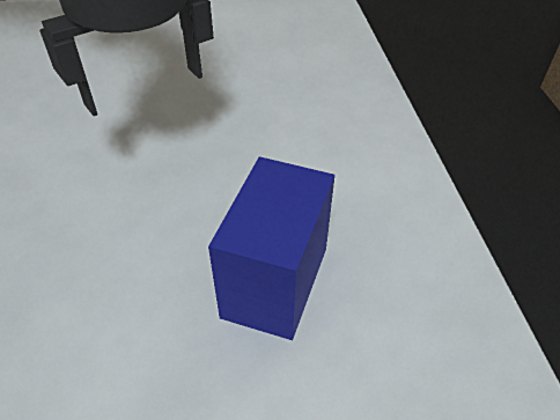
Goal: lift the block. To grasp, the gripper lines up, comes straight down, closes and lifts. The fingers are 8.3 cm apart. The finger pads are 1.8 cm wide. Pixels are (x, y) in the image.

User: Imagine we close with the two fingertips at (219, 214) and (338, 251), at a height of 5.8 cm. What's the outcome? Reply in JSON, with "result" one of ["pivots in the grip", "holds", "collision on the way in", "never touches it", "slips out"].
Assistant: {"result": "holds"}
